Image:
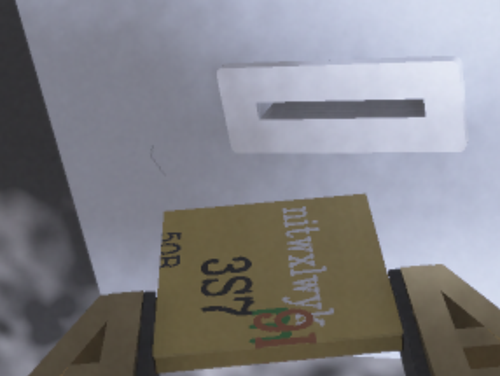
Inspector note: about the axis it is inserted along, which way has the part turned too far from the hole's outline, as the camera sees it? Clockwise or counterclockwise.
clockwise
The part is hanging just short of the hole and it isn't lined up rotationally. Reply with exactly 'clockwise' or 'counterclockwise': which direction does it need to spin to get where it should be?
counterclockwise
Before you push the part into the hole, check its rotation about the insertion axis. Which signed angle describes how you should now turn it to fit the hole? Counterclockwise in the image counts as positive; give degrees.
+5°
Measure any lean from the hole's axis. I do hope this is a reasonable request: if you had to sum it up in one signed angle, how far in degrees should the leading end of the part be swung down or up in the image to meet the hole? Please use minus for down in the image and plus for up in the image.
+4°
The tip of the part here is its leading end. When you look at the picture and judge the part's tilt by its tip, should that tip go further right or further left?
The tip should go further right.
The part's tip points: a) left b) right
a
